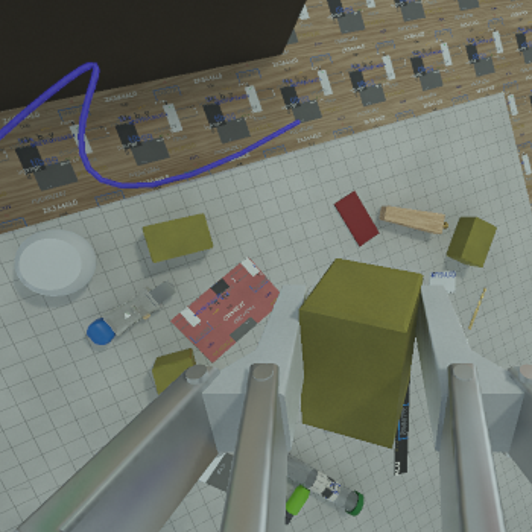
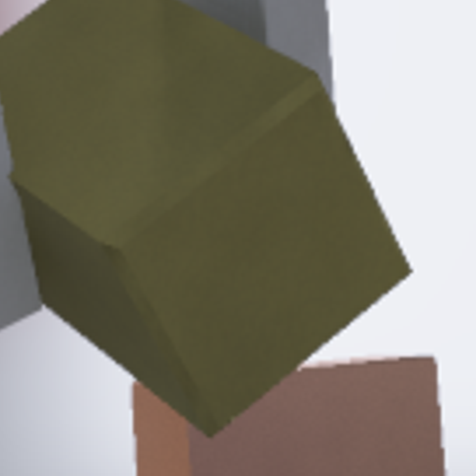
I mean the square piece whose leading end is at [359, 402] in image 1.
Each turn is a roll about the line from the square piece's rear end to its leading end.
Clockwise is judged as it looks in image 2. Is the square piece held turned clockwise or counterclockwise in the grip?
Counterclockwise

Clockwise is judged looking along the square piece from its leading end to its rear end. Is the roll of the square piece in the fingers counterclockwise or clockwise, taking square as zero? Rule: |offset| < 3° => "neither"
Counterclockwise

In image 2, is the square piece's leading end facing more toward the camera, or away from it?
Toward
